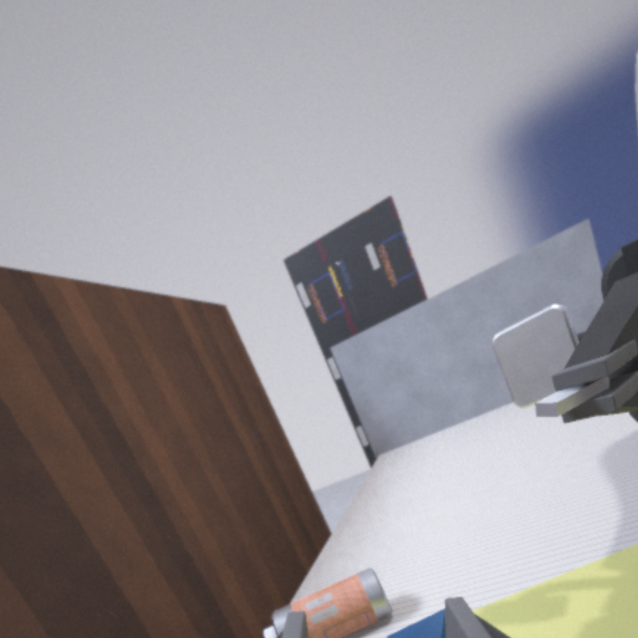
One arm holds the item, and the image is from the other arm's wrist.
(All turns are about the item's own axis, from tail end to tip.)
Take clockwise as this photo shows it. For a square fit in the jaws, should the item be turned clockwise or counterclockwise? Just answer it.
counterclockwise
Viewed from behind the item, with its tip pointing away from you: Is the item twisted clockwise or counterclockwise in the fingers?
counterclockwise
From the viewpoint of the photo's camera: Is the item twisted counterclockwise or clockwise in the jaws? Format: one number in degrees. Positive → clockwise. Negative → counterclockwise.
11
